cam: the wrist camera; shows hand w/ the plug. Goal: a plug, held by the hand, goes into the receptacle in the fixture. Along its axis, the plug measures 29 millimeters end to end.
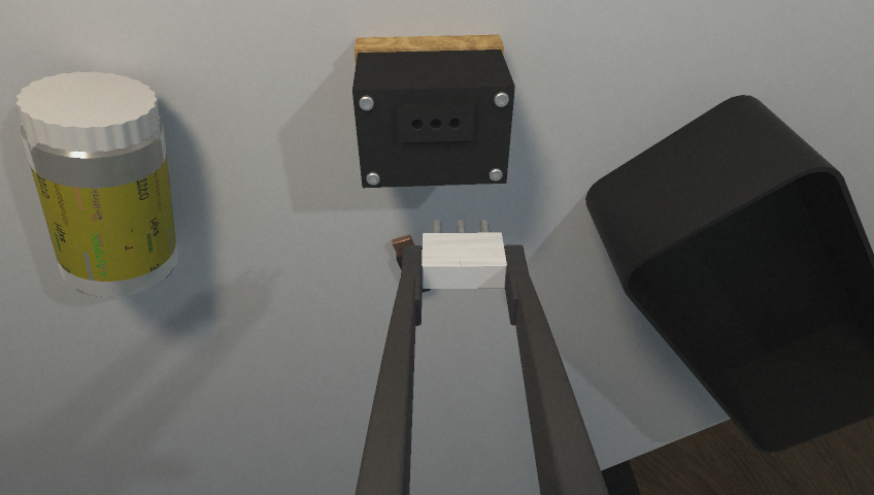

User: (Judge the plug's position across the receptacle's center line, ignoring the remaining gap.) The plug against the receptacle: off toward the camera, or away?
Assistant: away

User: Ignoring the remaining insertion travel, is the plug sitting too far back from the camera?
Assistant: Yes.

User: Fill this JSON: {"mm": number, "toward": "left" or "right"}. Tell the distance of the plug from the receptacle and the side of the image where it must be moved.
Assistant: {"mm": 4.4, "toward": "left"}

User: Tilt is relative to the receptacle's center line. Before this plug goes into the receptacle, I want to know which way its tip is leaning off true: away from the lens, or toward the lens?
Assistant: Away from the lens

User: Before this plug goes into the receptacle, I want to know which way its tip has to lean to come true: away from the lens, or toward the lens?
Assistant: Toward the lens

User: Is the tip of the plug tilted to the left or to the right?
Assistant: The tip is tilted to the right.

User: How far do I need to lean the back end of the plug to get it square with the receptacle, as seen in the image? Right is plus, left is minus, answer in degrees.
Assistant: 3°
